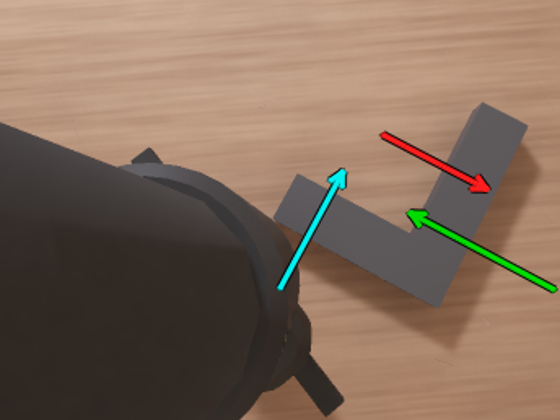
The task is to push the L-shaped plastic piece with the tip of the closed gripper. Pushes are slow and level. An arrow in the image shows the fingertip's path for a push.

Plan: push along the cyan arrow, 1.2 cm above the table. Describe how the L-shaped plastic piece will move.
It slides, and turns clockwise by about 30° (seen from above).
